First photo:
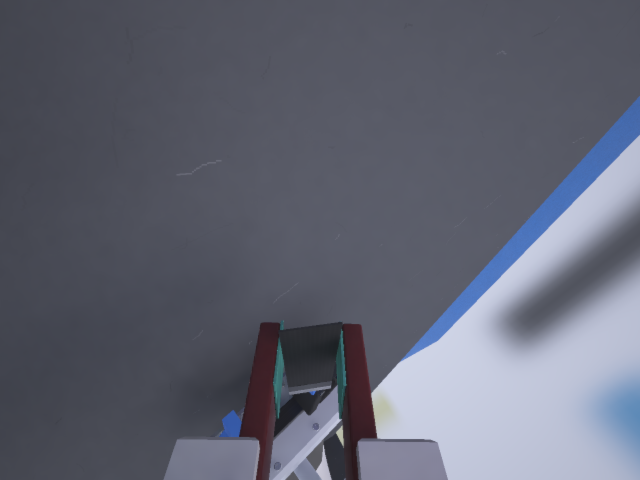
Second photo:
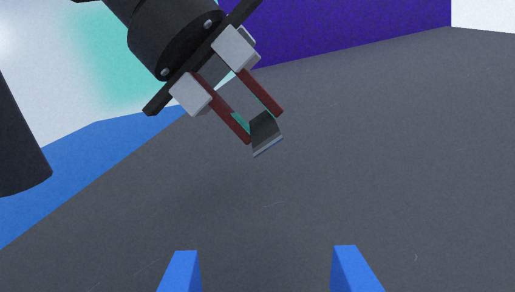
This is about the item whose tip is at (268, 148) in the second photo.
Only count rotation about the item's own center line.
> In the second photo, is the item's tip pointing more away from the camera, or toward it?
toward
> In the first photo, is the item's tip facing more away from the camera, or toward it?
away
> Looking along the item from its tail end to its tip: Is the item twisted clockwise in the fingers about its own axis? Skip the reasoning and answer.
no
